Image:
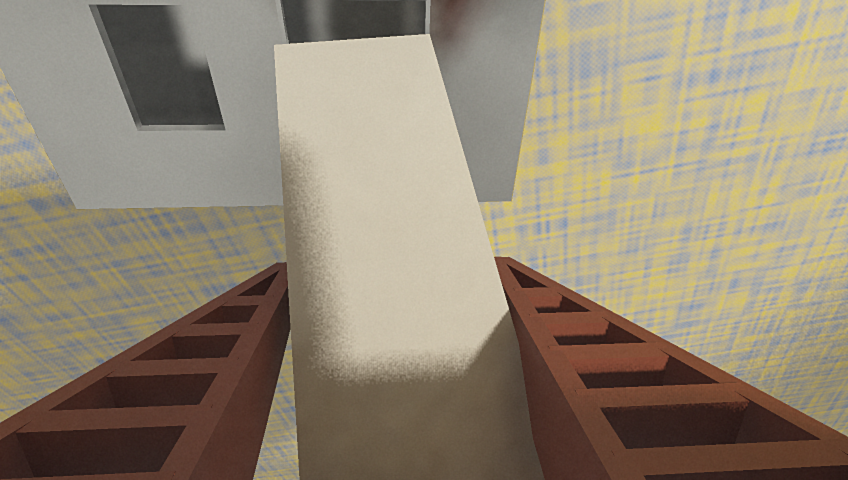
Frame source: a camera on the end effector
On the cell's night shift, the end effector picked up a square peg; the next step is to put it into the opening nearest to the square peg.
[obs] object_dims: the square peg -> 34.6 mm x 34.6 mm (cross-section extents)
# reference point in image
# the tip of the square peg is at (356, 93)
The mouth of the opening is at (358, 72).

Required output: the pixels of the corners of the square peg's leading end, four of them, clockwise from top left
(280, 45), (423, 35), (416, 131), (301, 142)

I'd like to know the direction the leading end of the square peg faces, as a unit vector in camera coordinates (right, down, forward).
[-0.18, -0.85, 0.49]

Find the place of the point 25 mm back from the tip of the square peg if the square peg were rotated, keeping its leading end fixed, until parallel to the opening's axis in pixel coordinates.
(352, 144)

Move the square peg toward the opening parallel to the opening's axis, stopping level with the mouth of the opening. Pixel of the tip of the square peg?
(358, 72)

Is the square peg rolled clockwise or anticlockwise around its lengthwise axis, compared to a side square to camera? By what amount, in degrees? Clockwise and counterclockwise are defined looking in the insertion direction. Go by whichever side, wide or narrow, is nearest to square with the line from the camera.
4 deg clockwise

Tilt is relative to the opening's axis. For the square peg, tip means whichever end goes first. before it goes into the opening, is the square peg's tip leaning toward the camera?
yes

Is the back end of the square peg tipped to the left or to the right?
right
